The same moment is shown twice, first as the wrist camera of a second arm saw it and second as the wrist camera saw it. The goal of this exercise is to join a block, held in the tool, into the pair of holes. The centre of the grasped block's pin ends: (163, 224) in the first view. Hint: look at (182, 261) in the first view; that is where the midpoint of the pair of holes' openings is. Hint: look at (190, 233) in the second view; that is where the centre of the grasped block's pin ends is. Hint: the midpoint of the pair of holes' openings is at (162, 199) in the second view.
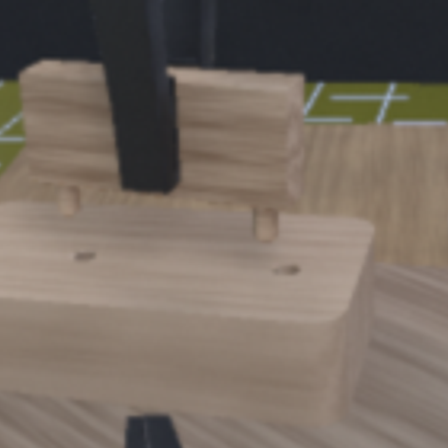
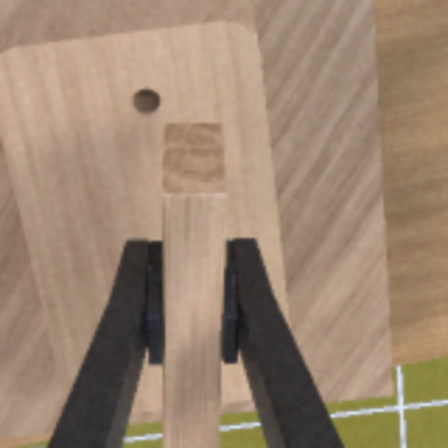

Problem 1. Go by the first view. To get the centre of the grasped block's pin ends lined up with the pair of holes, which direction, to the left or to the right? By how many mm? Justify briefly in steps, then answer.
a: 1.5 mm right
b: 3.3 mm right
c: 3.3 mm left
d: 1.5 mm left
Leading end at (163, 224), pair of holes at (182, 261)
Gap along the axis ≈ 10.8 mm
Pushed straight in, it lands at (167, 271)
Its miss has a component of 15.7 px to the left
Scale that way ≈ 4.71 px/mm
Offset = 15.7 / 4.71 = 3.3 mm
=> b

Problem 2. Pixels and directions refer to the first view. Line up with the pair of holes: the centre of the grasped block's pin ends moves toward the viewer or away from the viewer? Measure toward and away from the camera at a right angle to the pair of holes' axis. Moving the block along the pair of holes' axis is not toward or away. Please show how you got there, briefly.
The first view: leading end at (163, 224), pair of holes at (182, 261)
The second view: leading end at (190, 233), pair of holes at (162, 199)
Let g be the gap along the axis, d the offset away from the first view's camera, and s the offset to the right in the first view
s ≈ -3.3 mm
In the first view it looks 8.0 mm out along the axis: 0.91 g + 0.41 d = 8.0
In the second view it looks 5.6 mm across the axis (right is positive): -0.89 d - 0.45 s = 5.6
Solving: g = 10.9 mm, d = -4.6 mm
=> away

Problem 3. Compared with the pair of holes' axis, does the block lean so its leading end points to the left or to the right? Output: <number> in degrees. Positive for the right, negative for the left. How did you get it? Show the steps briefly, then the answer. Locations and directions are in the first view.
Leading end at (163, 224)
10 mm back along its center line: (161, 179)
If it were straight, that would be at (160, 179)
The difference has a component of 0.6 px to the right
At about 4.9 px/mm, that's 0.6 / 4.9 = 0.1 mm
Its rear end leans asin(0.1 / 10) = 1° that way, so its leading end points to the left
=> -1

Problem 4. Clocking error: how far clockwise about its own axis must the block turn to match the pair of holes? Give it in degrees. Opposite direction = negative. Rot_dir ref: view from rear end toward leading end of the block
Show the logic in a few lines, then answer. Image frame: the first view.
Across its leading end, its midline runs from (60, 211) to (277, 239)
Matched to the pair of holes, that would run from (53, 217) to (282, 232)
So it's rolled about 8° clockwise
=> -8

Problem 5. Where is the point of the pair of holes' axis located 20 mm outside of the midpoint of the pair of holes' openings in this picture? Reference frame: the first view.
(176, 174)

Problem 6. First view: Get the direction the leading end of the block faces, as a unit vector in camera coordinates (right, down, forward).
[0.09, 0.92, 0.38]

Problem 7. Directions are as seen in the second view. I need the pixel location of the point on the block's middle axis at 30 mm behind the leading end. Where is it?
(192, 334)

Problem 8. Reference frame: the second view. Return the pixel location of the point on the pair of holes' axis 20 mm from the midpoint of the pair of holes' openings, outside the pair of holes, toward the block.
(161, 257)

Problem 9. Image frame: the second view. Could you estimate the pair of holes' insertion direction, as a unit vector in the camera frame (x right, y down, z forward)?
[-0.02, -0.43, 0.90]

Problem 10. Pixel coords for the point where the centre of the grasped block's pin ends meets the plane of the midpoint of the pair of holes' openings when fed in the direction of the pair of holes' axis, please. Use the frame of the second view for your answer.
(189, 203)
